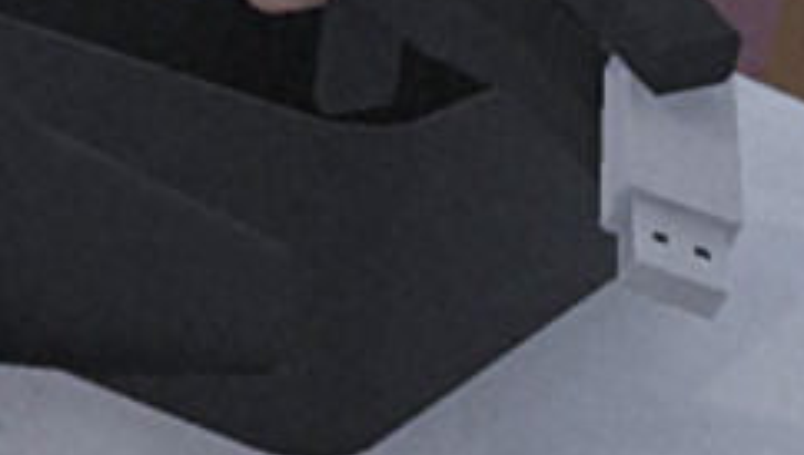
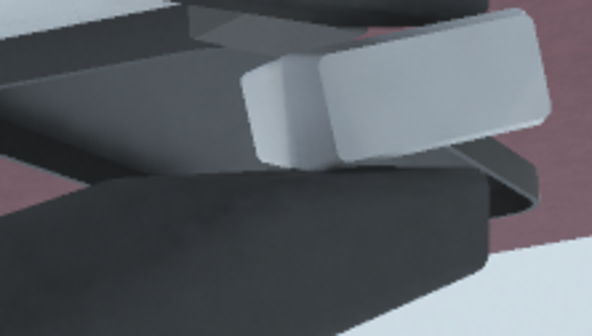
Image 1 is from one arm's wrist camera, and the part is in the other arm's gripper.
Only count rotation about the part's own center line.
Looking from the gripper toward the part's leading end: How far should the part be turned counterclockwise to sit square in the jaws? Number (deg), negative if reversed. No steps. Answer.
-12

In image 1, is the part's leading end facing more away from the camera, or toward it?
Toward

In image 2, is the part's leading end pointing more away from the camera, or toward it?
Away
